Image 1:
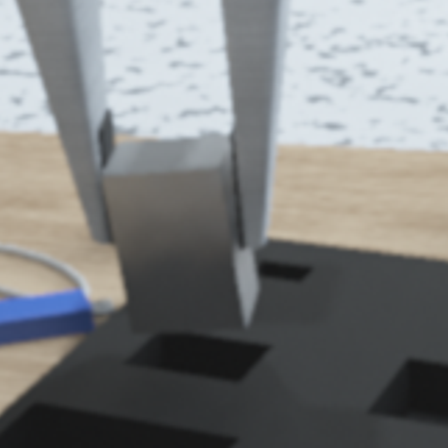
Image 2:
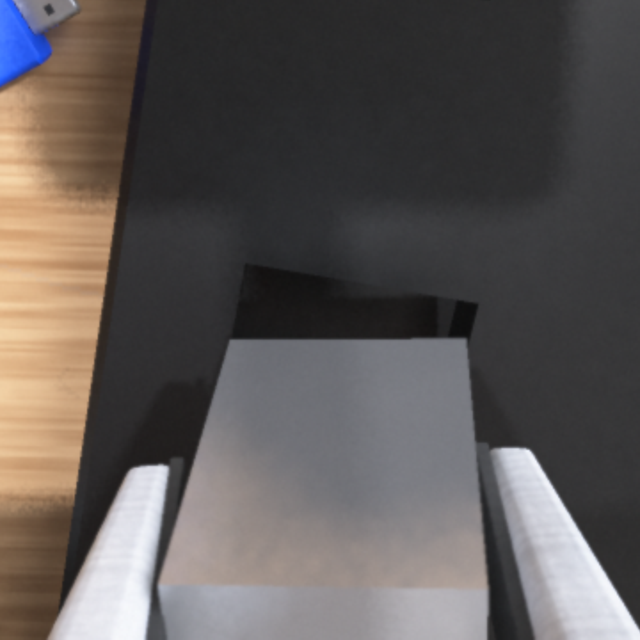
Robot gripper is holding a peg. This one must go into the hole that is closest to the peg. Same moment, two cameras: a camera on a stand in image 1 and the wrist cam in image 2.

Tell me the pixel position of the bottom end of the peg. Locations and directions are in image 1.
(195, 311)

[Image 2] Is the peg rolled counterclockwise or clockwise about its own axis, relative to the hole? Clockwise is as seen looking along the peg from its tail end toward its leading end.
Counterclockwise

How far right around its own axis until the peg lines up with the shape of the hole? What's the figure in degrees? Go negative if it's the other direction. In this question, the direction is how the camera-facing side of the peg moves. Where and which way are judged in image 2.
+13.5

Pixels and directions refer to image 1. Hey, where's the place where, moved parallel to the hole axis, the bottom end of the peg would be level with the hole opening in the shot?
(197, 356)

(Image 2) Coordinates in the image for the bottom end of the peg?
(350, 408)

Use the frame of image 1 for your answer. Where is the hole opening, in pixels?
(198, 354)

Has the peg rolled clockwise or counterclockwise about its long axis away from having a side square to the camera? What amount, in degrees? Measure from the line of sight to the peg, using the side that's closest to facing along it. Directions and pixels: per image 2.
Counterclockwise, 6.6°

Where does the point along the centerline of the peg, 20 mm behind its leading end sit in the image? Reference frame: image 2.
(340, 510)

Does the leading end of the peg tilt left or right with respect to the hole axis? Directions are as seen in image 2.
Right

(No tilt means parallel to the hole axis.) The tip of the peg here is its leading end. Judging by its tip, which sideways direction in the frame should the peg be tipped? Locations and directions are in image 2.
Left

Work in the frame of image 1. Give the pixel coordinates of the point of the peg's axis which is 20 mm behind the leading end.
(182, 239)

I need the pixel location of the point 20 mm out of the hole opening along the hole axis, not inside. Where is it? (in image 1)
(194, 280)

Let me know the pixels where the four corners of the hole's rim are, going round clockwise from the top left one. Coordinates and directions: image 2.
(245, 263), (479, 303), (441, 451), (217, 415)

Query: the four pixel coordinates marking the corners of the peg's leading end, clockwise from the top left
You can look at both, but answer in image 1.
(147, 294), (258, 289), (246, 329), (131, 334)

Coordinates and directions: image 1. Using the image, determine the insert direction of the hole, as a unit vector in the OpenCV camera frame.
[0.06, 0.97, 0.22]

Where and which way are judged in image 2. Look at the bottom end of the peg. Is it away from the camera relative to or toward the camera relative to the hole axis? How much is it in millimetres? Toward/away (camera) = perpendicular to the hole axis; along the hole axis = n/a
Away, 1.0 mm

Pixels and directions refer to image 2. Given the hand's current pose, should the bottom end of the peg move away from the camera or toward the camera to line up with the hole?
Toward

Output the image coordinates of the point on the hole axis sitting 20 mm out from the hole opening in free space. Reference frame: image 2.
(352, 432)

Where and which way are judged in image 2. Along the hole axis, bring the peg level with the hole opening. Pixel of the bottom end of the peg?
(346, 366)

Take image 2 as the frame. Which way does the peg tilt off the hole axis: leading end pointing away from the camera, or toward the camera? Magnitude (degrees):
Toward, 5.4°

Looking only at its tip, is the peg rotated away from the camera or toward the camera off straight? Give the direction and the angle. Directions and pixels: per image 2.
Toward the camera, 5.4°

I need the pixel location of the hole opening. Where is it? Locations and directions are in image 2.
(346, 360)

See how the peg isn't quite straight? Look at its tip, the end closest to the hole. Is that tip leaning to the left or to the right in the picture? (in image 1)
Right

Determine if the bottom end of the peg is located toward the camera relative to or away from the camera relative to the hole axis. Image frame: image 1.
Toward
